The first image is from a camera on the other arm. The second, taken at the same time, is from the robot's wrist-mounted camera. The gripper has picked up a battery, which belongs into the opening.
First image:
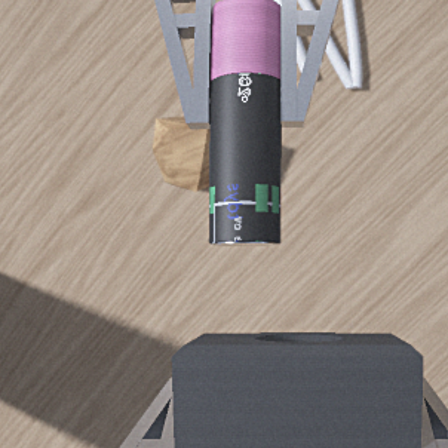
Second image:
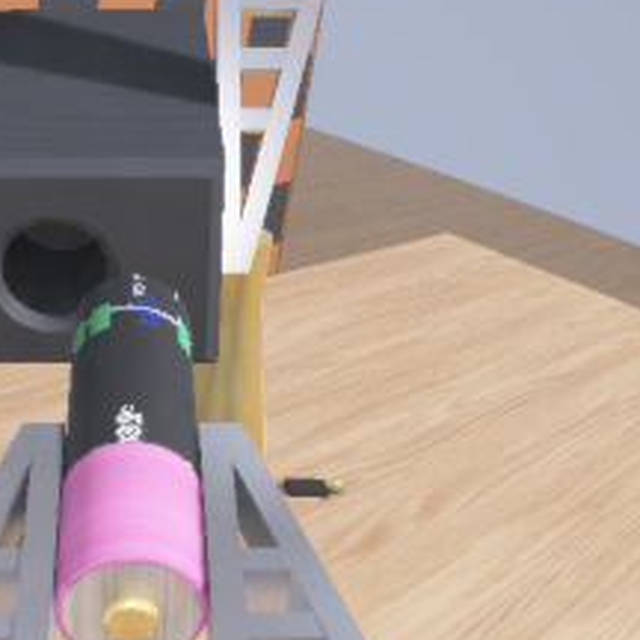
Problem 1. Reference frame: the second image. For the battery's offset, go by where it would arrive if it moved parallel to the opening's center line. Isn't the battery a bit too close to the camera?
Yes
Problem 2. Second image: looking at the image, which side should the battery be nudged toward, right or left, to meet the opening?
left
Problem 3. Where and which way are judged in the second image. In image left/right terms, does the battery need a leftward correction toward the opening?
Yes
